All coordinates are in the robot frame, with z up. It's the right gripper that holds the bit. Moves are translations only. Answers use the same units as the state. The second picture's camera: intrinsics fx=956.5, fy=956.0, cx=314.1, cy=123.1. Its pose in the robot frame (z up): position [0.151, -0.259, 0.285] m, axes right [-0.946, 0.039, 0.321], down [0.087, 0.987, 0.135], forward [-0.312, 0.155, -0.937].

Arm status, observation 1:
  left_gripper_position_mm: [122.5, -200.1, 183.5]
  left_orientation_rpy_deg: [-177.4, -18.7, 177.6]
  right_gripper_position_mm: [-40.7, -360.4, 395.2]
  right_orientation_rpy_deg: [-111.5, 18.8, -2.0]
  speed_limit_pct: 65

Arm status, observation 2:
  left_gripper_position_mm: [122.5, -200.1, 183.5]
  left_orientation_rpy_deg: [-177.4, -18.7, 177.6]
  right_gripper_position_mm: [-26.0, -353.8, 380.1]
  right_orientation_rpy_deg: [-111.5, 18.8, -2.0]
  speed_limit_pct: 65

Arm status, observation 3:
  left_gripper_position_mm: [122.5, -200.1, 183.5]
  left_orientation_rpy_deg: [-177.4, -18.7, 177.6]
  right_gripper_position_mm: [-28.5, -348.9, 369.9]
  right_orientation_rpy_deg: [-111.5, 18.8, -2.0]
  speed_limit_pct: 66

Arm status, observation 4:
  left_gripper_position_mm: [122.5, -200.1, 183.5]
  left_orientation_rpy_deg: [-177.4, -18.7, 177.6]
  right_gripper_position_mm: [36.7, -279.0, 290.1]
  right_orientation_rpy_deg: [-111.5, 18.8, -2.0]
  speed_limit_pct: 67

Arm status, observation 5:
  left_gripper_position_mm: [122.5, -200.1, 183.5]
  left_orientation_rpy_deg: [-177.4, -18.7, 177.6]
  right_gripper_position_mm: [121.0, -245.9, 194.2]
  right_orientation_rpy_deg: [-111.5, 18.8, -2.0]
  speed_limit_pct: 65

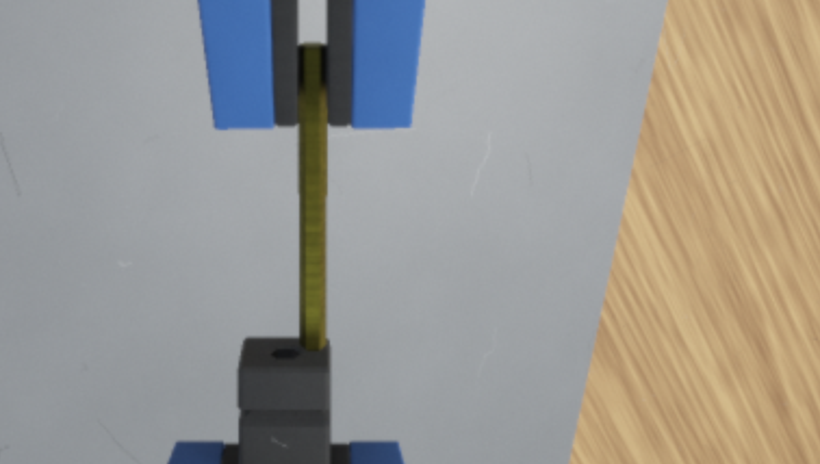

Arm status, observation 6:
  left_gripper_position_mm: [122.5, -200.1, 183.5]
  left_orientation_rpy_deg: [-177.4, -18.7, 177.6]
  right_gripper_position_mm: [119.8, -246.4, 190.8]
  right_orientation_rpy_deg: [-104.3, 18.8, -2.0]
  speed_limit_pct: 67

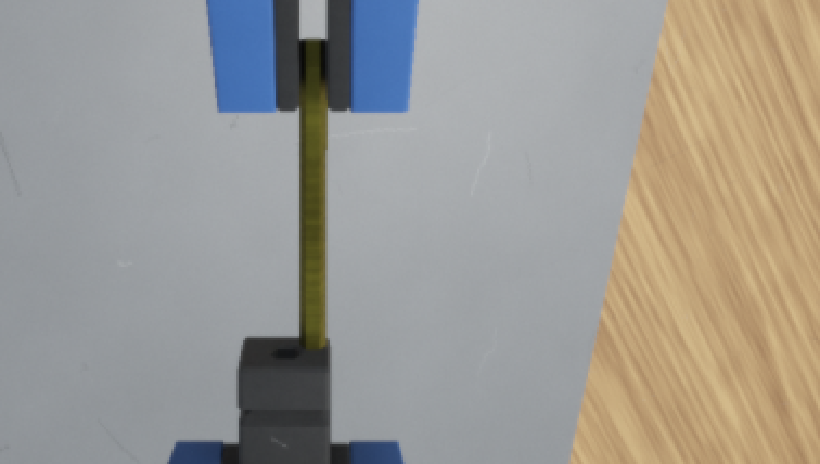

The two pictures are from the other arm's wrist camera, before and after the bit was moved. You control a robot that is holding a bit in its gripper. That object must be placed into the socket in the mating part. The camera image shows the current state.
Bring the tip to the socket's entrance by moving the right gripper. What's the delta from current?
[3.3, 0.0, 0.0]
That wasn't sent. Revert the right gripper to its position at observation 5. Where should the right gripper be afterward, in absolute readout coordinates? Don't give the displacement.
[121.0, -245.9, 194.2]
